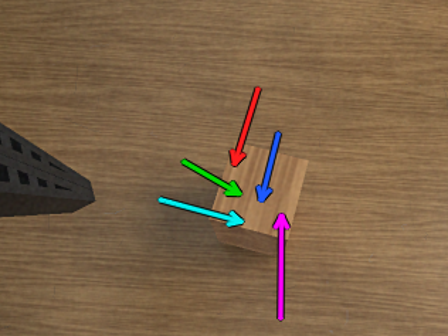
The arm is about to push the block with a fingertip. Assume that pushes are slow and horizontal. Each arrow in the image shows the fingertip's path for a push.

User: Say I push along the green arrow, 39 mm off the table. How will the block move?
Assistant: It slides along with almost no turn.
